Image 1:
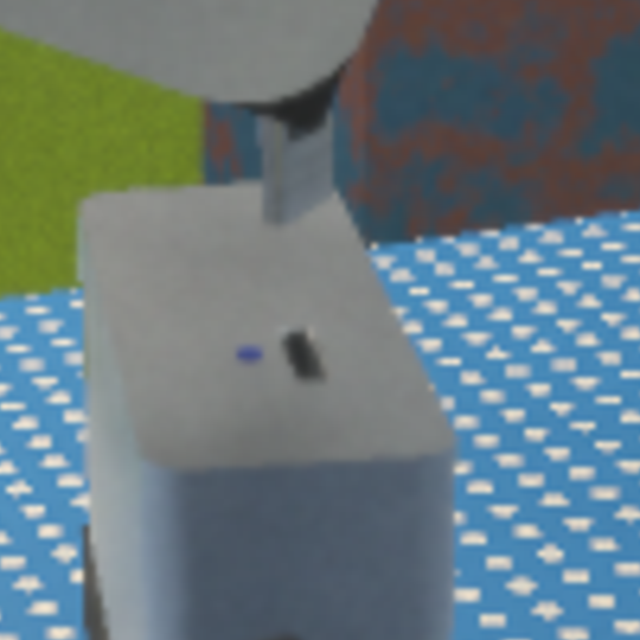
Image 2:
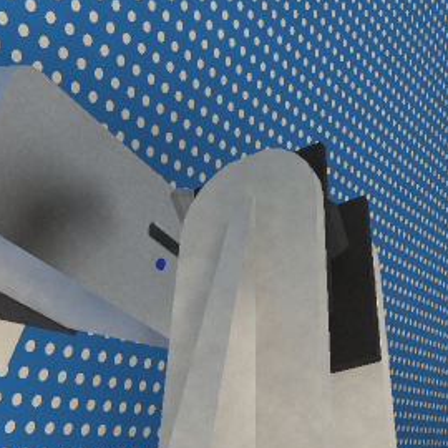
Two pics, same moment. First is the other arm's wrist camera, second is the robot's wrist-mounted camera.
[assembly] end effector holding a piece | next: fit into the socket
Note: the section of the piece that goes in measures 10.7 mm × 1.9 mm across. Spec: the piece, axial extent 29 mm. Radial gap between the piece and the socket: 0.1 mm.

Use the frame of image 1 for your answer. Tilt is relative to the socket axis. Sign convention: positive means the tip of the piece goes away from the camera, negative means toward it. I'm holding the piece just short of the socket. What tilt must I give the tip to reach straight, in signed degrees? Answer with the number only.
5.2

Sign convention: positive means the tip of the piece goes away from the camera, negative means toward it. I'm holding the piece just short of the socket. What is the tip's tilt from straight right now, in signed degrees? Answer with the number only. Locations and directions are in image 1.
-5.2

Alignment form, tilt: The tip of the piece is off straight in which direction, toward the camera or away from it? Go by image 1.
The tip is off straight by 5.2° toward the camera.

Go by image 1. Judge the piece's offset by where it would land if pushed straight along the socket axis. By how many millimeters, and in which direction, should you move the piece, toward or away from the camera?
8.5 mm toward the camera

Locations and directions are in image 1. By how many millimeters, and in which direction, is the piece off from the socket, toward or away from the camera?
8.5 mm away from the camera

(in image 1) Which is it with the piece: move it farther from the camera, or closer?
Move it closer to the camera, 8.5 mm.
